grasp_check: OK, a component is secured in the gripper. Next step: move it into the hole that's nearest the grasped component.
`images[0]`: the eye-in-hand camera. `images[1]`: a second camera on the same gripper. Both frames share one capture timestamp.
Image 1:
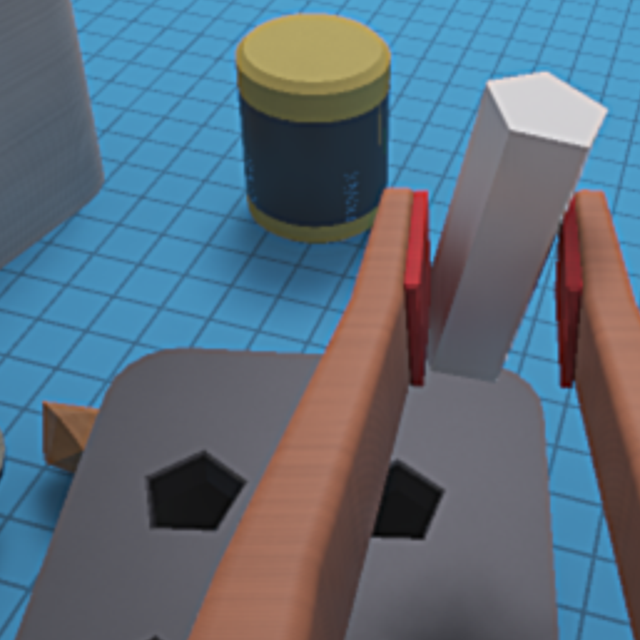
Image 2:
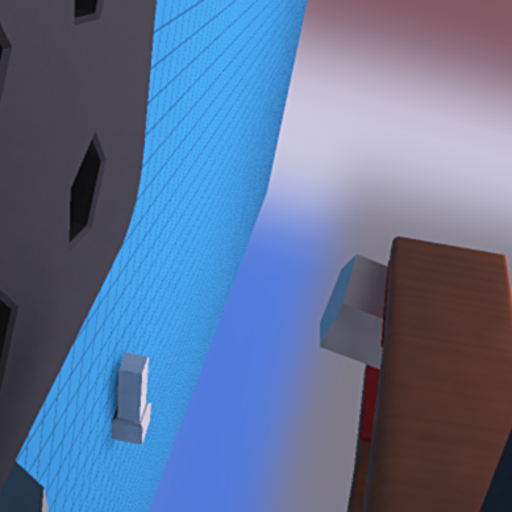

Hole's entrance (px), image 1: (394, 501)
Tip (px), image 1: (464, 343)
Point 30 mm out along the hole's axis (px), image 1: (399, 373)
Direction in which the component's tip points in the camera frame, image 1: [-0.25, 0.74, 0.63]
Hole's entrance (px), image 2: (86, 192)
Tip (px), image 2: (335, 299)
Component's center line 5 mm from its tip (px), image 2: (366, 311)
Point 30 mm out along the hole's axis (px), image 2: (305, 244)
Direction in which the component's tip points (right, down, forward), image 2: [-0.90, -0.36, -0.25]
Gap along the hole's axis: 36.2 mm
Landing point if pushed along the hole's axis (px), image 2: (86, 241)
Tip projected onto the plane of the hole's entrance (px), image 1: (449, 501)
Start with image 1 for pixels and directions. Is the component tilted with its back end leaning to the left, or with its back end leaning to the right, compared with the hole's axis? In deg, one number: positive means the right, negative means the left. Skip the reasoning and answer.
10
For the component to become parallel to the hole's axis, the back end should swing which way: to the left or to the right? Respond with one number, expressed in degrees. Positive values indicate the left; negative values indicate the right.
10
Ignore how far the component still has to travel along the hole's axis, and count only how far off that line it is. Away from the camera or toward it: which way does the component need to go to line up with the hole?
toward
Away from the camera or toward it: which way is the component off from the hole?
away
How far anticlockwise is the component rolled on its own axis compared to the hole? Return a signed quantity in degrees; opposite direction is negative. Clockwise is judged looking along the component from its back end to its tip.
-1
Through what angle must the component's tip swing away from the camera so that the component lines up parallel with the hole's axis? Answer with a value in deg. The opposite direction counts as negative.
-1
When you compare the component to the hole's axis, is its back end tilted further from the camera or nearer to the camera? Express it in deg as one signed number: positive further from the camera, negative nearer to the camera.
-1
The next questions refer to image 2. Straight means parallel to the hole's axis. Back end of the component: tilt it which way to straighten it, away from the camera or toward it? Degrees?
Toward the camera, 5°
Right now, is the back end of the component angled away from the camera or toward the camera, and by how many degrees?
Away from the camera, 5 degrees
